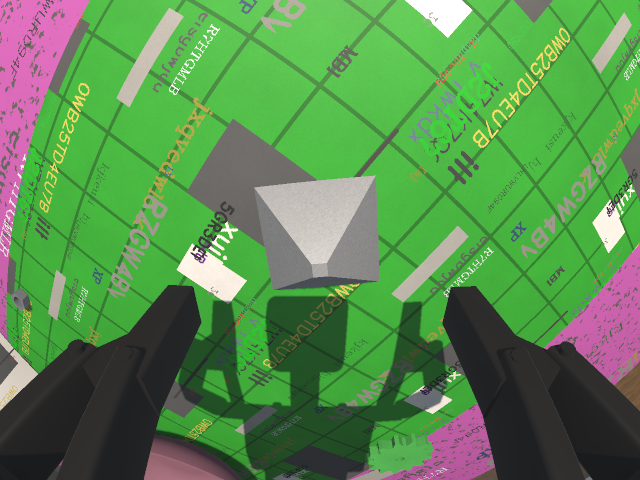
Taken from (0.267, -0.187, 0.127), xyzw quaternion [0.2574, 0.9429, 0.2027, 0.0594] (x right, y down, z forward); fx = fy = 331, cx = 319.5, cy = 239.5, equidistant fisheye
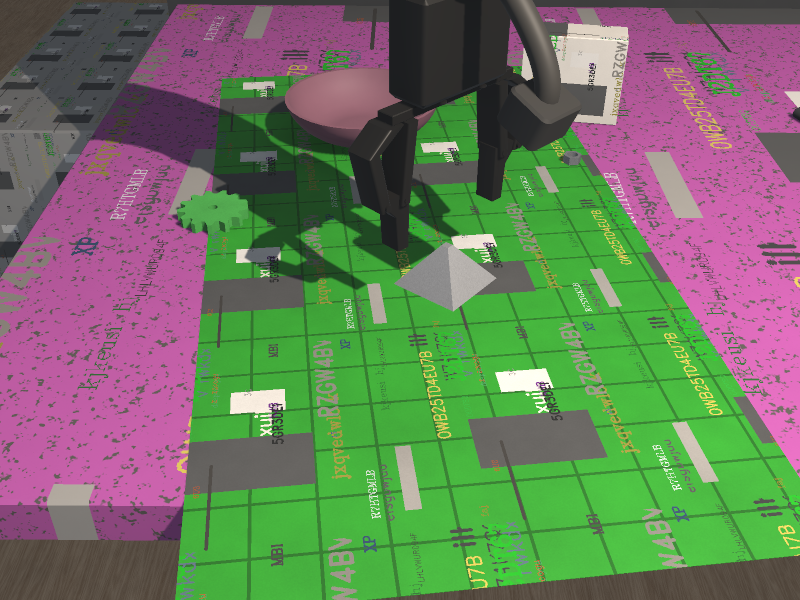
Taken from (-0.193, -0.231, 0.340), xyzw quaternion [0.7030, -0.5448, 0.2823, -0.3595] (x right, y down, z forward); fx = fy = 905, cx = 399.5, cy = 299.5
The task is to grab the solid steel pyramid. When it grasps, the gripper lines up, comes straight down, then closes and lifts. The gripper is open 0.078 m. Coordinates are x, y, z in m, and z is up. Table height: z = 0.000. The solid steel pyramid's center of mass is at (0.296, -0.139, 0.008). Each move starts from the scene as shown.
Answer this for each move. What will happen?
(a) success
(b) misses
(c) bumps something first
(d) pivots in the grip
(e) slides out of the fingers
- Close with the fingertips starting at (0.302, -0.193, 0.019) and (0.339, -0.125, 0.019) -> b
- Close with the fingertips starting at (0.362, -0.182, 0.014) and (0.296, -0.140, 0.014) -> c
